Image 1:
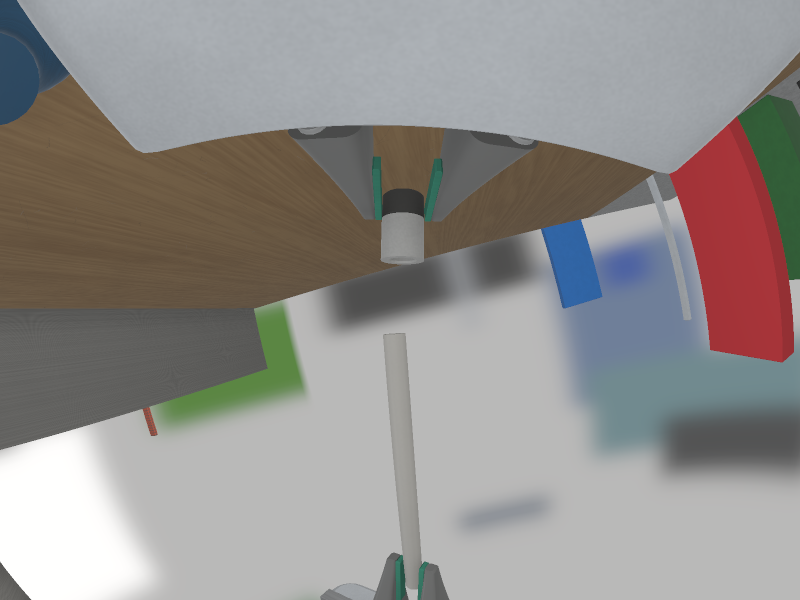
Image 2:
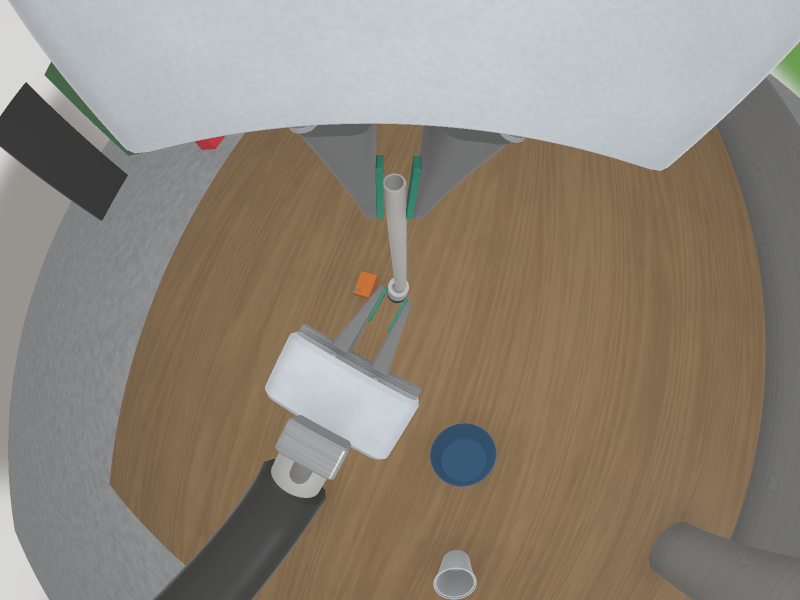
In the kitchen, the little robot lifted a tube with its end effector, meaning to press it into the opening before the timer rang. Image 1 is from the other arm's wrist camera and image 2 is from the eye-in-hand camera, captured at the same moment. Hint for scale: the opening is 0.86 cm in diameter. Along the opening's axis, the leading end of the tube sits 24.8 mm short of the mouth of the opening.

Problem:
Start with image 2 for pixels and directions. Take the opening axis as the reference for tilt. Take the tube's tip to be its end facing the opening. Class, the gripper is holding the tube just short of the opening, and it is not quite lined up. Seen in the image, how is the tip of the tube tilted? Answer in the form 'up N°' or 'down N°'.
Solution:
down 3°
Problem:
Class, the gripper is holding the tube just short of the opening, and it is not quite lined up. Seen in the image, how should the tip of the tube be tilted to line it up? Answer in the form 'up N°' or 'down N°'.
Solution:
up 3°
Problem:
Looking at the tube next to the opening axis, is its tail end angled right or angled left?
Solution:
left
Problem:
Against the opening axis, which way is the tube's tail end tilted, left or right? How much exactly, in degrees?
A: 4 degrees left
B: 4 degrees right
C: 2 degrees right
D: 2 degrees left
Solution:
A
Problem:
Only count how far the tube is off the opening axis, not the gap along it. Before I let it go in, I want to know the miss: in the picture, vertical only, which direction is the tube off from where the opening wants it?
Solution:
Down
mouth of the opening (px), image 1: (402, 260)
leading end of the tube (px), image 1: (394, 333)
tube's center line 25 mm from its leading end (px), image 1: (399, 408)
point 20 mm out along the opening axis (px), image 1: (401, 319)
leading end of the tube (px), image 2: (400, 285)
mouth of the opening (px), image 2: (398, 286)
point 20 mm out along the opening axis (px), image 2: (400, 279)
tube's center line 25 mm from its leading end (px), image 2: (399, 272)
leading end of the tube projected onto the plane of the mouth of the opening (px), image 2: (398, 293)
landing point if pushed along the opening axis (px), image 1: (395, 257)
